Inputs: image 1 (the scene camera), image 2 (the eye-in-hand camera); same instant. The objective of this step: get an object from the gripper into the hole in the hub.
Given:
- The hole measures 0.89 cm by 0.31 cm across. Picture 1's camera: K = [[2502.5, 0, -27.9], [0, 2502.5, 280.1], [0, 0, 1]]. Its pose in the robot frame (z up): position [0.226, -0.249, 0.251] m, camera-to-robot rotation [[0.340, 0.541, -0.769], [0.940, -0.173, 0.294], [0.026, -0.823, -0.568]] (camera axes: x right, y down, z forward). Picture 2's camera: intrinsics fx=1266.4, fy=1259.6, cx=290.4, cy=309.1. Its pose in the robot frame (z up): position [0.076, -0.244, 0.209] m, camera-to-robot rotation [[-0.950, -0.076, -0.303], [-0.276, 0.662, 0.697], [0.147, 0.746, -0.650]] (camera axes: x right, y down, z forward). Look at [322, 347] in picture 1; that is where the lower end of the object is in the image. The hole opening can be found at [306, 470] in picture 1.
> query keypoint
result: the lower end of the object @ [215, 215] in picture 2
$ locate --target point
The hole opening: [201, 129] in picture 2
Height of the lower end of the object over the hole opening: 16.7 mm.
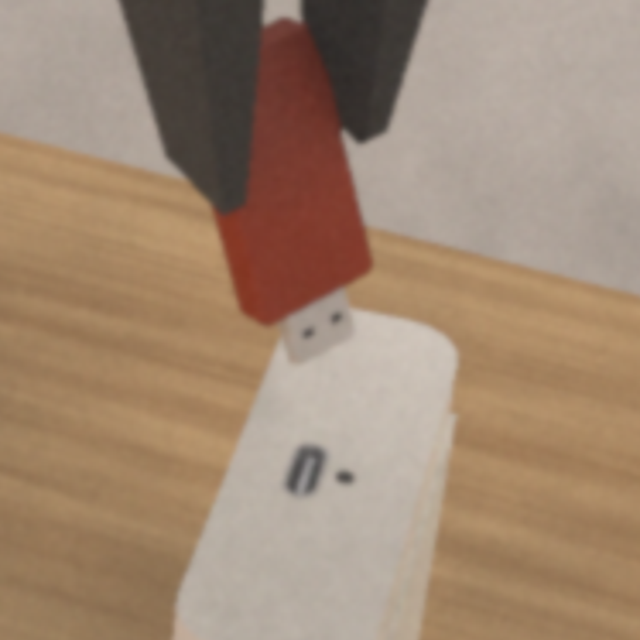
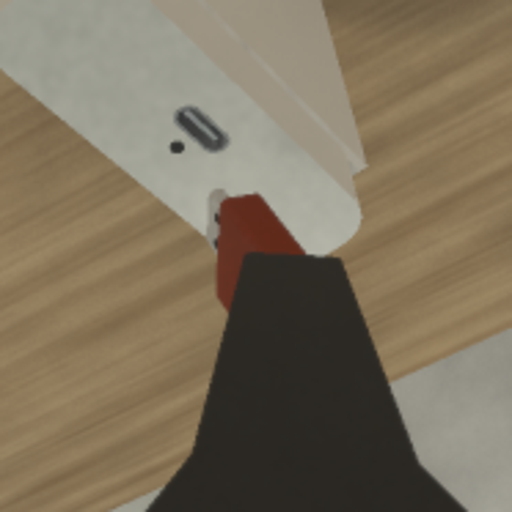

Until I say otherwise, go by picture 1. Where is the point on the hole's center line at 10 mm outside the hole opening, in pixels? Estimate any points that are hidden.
[315, 398]

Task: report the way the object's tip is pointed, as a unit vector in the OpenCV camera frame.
[0.28, 0.85, 0.45]

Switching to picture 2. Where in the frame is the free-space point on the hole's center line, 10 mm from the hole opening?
[209, 179]

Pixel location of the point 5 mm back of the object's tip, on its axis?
[230, 236]

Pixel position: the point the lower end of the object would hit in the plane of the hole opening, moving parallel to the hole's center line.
[202, 130]

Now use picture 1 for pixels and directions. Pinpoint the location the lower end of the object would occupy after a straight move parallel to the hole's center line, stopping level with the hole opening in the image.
[306, 469]

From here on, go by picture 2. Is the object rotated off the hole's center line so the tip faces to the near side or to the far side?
Far side

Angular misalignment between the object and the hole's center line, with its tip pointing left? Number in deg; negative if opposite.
+16.1

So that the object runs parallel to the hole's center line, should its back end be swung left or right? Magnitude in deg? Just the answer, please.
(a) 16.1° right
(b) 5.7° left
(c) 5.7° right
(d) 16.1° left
d

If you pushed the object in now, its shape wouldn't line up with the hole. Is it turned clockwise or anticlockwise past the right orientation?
It's turned clockwise past it.

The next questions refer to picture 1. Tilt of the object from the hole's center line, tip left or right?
Right

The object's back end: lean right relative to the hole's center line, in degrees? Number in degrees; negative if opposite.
-18.6
